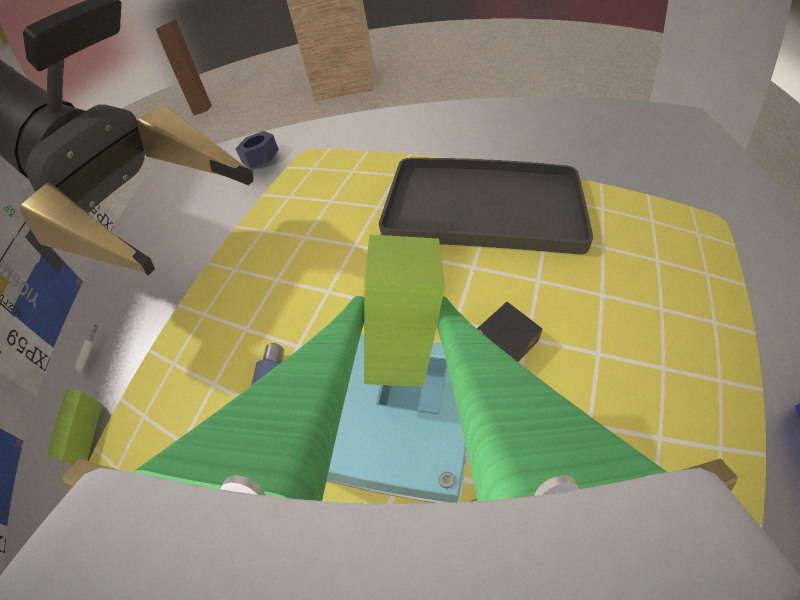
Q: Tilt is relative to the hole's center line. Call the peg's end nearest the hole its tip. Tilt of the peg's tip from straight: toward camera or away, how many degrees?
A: Toward, 7°
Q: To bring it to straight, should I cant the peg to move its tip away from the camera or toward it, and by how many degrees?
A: Tip away from the camera, 7°
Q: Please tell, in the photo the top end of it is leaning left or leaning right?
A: right
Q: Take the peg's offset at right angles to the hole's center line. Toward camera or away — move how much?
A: 3 mm toward the camera.
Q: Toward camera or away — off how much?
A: 3 mm away from the camera.
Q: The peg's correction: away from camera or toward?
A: Toward the camera.
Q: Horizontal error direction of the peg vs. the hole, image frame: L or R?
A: L
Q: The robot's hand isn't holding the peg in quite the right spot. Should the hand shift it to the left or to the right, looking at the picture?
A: It should shift it to the right.
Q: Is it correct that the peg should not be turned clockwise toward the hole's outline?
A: No
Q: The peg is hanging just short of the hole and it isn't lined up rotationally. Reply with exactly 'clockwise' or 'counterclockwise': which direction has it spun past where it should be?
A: counterclockwise
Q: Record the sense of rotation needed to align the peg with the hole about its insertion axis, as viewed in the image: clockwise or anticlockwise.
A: clockwise
